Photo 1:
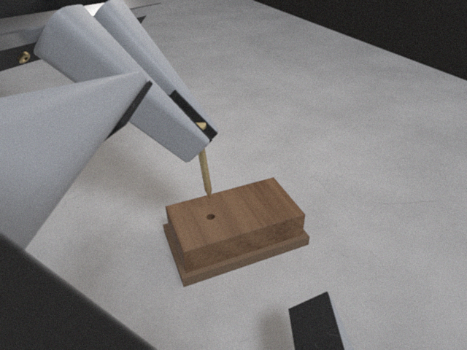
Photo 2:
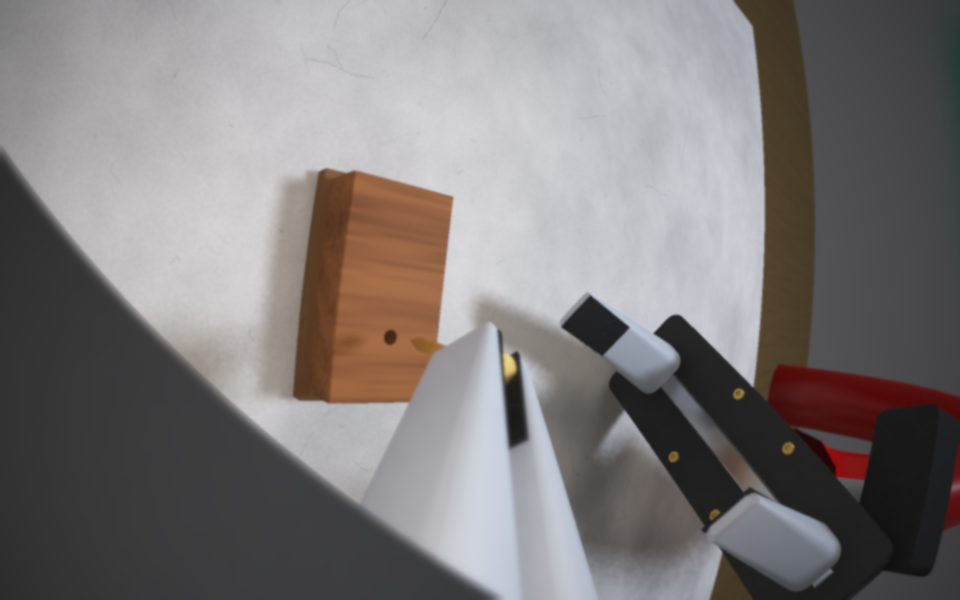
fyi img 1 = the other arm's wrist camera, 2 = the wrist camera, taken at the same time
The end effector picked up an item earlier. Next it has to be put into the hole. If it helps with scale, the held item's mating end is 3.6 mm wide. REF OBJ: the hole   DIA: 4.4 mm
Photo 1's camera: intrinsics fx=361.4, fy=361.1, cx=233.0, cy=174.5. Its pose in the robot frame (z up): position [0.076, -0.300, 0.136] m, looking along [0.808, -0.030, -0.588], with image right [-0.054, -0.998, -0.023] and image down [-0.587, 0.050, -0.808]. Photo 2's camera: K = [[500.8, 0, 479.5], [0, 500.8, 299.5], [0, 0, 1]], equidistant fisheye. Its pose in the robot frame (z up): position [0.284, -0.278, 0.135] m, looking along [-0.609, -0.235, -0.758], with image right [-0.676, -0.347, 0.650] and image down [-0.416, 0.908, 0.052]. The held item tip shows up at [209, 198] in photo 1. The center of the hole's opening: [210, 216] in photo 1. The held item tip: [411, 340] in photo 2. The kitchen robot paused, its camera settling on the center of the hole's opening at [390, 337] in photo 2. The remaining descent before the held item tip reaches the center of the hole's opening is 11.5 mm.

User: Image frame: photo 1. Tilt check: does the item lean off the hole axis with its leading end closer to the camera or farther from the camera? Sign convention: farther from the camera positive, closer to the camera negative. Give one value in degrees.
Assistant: -4
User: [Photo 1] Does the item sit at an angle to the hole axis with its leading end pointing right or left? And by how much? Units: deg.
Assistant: right, 4°
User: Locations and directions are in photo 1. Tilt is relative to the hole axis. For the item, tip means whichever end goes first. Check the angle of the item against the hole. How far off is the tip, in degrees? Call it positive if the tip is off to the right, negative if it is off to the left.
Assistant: +4°
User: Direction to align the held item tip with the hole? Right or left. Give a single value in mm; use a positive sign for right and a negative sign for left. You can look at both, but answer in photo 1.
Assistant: 0
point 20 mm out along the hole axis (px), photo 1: [208, 185]
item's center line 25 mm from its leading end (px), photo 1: [202, 154]
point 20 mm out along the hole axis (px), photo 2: [430, 346]
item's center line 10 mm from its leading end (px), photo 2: [429, 347]
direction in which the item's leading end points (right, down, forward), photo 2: [-0.58, -0.10, 0.81]
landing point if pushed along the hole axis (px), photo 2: [389, 335]
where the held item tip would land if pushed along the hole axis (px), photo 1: [211, 216]
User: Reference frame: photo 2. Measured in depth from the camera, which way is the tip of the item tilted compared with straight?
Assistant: Away from the camera
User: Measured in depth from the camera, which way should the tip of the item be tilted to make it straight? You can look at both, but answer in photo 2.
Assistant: Toward the camera
